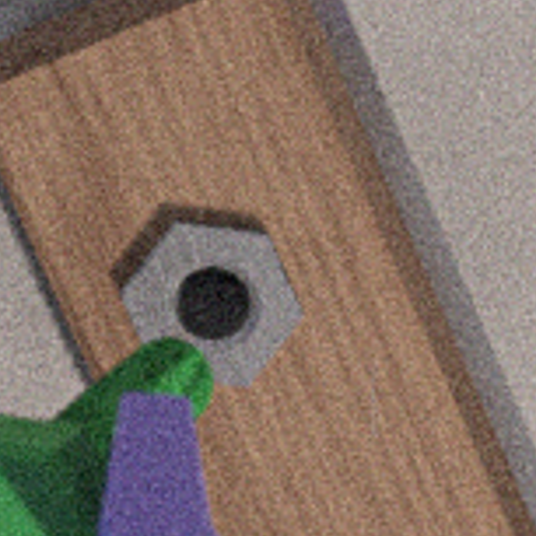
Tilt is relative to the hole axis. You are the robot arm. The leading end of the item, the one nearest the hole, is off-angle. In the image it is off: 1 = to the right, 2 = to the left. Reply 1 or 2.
1

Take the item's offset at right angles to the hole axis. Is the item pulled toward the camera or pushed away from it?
pulled

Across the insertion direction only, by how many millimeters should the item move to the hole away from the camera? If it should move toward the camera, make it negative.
+12.4 mm

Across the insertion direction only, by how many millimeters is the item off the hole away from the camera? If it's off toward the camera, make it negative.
-12.4 mm
